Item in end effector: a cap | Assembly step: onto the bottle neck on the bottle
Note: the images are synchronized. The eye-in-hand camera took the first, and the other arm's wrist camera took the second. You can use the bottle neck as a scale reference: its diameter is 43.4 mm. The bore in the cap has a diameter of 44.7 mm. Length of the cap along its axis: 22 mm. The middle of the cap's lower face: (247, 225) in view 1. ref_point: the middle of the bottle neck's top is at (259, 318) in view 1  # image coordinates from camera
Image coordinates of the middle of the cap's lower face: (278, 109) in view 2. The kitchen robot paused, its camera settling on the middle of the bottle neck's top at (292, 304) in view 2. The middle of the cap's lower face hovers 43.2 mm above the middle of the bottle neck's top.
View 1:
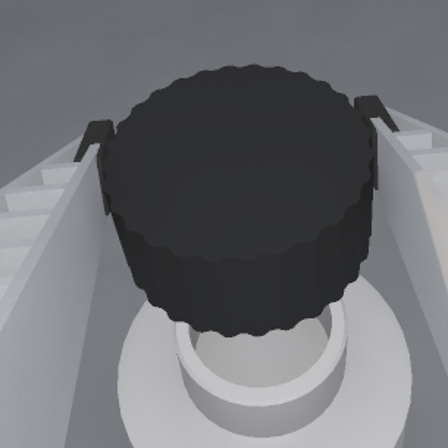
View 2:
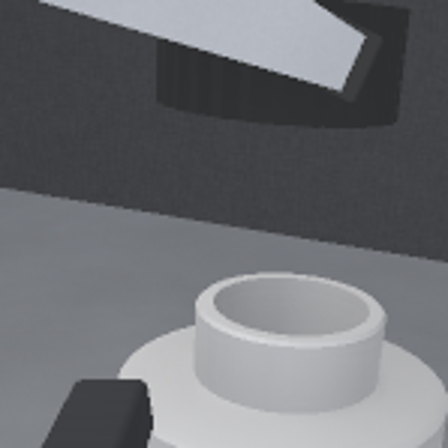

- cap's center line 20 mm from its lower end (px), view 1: (237, 156)
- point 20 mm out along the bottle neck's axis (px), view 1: (255, 269)
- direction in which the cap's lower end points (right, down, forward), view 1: [0.09, 0.76, 0.65]
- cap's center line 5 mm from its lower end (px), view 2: (280, 84)
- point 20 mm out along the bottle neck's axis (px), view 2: (298, 219)
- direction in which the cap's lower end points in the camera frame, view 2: [-0.10, 0.92, 0.37]
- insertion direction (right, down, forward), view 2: [-0.10, 0.91, 0.40]
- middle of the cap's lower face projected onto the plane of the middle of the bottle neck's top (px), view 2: (266, 300)
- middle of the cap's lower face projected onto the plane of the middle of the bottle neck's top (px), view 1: (257, 341)

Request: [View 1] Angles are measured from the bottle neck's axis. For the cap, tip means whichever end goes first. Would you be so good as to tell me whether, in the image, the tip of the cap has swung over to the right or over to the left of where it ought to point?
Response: It has swung 2° over to the right.

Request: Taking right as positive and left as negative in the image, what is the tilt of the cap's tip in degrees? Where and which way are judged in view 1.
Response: 2°

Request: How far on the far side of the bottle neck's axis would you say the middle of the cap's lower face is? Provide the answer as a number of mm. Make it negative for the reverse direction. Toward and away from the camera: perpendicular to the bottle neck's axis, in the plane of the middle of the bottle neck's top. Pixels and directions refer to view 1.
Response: -6

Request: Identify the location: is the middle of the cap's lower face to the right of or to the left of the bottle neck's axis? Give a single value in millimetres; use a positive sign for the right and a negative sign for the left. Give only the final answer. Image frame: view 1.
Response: -1

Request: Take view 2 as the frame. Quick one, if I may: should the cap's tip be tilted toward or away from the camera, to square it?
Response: Away
